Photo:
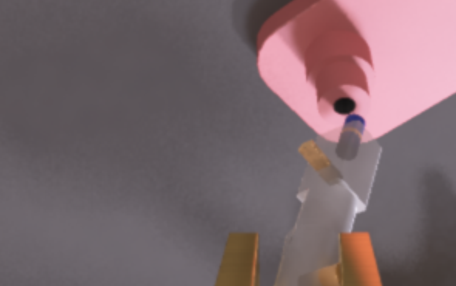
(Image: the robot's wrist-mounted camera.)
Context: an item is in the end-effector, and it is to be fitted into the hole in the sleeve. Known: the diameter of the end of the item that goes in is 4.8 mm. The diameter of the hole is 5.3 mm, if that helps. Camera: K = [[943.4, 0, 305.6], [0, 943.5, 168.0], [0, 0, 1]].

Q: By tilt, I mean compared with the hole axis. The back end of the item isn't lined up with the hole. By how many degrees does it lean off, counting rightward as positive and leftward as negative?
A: -16.9°
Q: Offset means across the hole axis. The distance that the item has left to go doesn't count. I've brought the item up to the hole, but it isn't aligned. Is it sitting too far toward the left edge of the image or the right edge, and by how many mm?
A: The right edge, 1.9 mm
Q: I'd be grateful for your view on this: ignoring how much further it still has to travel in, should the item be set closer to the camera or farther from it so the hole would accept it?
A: closer
